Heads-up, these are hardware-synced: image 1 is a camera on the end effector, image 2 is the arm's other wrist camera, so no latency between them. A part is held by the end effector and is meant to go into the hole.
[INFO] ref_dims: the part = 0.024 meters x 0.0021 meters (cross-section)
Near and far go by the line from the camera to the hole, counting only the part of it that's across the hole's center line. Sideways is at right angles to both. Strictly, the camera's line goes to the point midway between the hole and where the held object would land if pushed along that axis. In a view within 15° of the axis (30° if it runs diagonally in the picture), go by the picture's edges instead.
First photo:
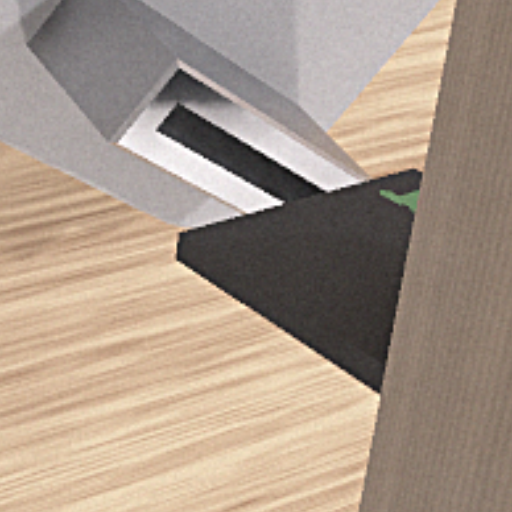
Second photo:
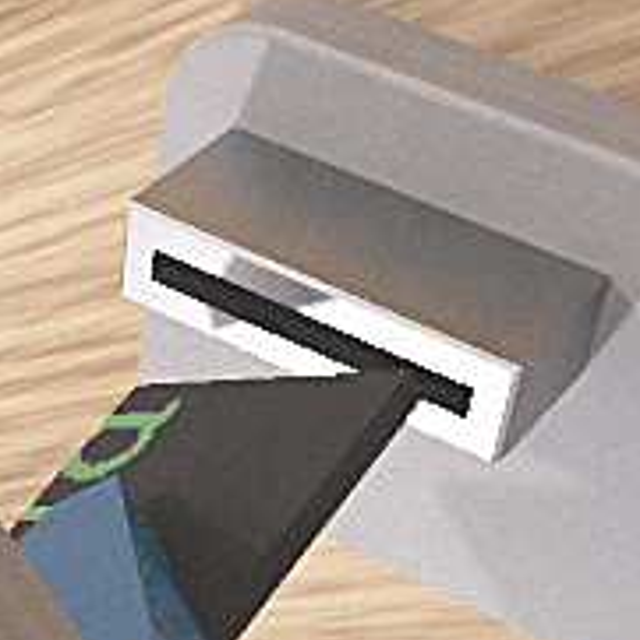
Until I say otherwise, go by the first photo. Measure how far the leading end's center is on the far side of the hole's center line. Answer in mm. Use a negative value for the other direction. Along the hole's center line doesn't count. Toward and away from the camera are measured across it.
-1.4

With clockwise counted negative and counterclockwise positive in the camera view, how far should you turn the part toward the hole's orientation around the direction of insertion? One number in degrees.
-32°

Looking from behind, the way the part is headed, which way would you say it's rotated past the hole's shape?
Counterclockwise.

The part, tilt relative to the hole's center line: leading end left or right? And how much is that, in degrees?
13° left

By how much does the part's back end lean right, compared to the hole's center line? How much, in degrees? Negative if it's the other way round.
13

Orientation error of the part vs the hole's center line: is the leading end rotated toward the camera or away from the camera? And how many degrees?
3° away

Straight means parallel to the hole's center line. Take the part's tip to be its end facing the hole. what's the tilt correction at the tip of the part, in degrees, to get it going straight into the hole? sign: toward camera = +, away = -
+3°

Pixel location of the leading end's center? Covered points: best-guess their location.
(300, 209)

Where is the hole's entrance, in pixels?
(261, 171)

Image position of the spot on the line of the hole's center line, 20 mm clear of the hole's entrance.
(415, 336)

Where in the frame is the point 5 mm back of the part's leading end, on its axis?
(347, 237)

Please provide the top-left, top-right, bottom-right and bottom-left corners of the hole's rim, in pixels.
(178, 102), (352, 206), (331, 230), (155, 130)

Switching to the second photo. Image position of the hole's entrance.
(305, 331)

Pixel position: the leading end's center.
(272, 388)

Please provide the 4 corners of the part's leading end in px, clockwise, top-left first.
(138, 382), (411, 367), (426, 394), (153, 406)

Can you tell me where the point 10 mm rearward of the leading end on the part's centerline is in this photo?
(187, 492)

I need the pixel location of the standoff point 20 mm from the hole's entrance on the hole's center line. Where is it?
(134, 480)

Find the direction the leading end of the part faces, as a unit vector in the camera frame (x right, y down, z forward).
[0.56, -0.68, 0.47]

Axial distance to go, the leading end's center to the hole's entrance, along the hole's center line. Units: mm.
6.3 mm

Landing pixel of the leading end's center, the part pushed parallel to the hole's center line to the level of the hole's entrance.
(322, 344)

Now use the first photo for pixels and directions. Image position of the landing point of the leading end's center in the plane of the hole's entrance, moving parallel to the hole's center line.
(254, 161)
